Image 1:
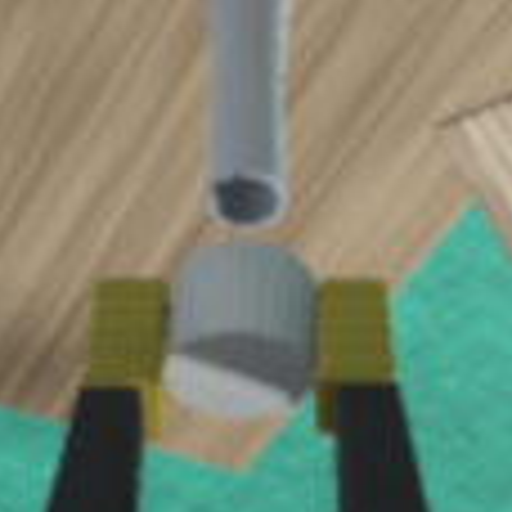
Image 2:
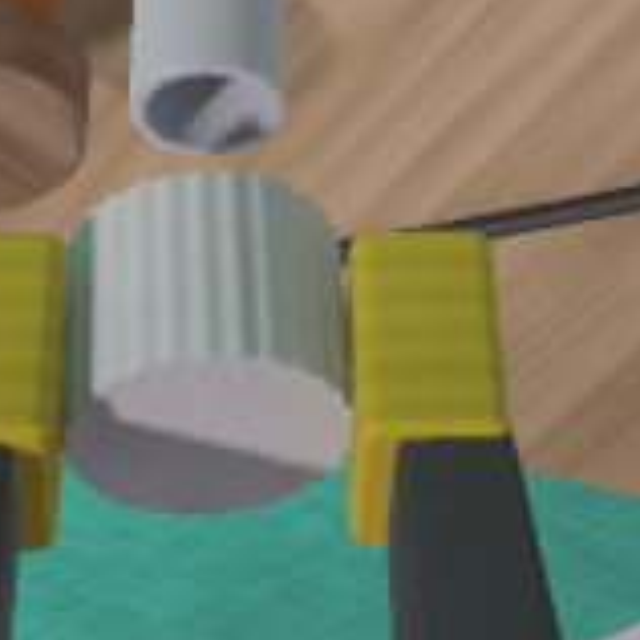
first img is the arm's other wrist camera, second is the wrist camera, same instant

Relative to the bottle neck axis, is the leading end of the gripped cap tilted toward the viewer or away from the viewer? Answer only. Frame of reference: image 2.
away

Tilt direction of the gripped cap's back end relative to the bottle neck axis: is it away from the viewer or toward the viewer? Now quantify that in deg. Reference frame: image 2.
3.8° toward

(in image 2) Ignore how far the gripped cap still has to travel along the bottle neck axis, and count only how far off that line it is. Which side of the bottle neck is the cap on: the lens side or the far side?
the lens side

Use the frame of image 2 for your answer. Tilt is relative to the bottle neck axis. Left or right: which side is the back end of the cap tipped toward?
Right
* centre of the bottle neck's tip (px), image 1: (245, 201)
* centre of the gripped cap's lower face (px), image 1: (245, 285)
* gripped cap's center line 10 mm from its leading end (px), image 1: (240, 354)
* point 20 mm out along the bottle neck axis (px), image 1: (244, 320)
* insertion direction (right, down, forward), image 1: [-0.06, -0.56, 0.83]
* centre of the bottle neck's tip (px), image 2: (207, 112)
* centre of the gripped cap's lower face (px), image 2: (203, 255)
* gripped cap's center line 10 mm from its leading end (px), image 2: (208, 393)
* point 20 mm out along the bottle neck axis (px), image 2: (202, 377)
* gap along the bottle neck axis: 13 mm
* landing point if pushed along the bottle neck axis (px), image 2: (206, 93)
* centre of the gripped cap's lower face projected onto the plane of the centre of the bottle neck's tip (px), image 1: (246, 213)

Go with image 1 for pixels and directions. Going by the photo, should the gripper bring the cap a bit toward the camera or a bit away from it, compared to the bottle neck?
A bit toward the camera, 2 mm.

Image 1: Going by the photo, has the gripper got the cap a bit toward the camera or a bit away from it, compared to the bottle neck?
A bit away from the camera, 2 mm.
